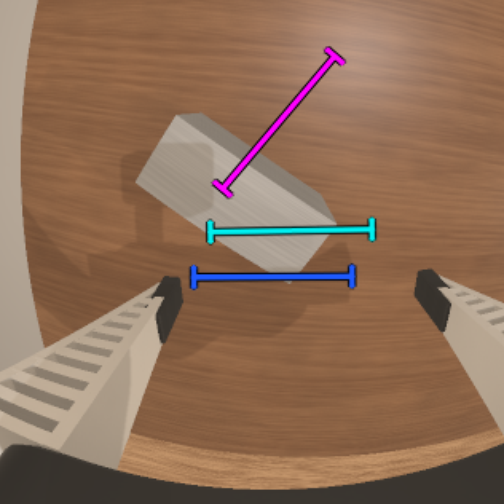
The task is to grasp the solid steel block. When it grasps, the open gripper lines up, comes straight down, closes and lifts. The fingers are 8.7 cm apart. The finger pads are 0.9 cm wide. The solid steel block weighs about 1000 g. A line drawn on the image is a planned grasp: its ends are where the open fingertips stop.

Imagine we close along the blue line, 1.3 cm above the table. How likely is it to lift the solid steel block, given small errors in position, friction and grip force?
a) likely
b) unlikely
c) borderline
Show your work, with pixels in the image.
Open fingertips: [193, 277] and [352, 276]
Way in: clear.
Between the pads: nothing. They close 1.3 cm to the side of it.
Answer: b
